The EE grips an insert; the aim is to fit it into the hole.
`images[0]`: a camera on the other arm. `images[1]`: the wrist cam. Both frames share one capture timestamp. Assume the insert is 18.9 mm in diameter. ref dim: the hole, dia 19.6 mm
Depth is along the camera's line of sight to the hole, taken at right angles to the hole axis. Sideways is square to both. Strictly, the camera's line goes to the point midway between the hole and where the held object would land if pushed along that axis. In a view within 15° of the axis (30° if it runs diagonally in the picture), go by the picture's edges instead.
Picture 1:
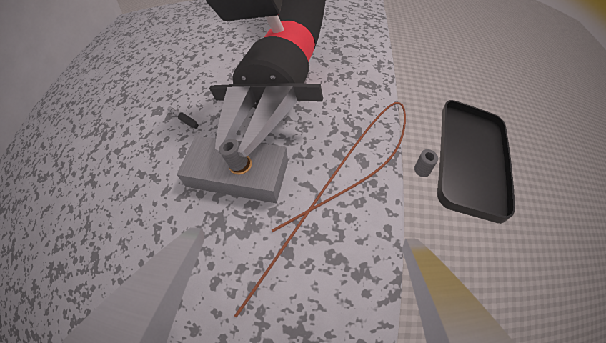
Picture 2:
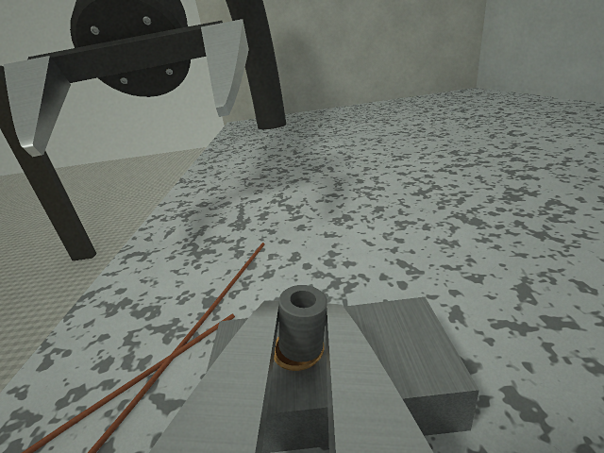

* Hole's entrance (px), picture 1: (240, 164)
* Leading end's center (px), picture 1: (238, 162)
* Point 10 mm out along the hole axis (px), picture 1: (237, 157)
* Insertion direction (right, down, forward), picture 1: [0.04, 0.54, 0.84]
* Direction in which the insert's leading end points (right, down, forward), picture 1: [0.19, 0.56, 0.81]
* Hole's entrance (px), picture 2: (297, 346)
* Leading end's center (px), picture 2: (300, 343)
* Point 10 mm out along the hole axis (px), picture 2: (294, 329)
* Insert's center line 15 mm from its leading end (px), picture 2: (302, 317)
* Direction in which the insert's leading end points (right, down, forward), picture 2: [-0.04, 0.89, 0.46]
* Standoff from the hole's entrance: 1.6 mm
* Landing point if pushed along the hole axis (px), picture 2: (301, 346)
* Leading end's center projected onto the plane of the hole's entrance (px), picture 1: (238, 163)

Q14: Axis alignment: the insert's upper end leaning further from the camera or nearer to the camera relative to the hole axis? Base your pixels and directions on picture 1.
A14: Further

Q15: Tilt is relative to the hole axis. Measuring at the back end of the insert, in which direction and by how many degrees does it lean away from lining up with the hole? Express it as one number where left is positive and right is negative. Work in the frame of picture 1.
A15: +7°

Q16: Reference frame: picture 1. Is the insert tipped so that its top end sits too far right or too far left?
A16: left

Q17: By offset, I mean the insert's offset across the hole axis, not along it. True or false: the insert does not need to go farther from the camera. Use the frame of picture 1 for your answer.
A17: True

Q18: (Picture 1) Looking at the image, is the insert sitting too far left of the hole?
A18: Yes

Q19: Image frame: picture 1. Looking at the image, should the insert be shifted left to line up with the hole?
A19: No
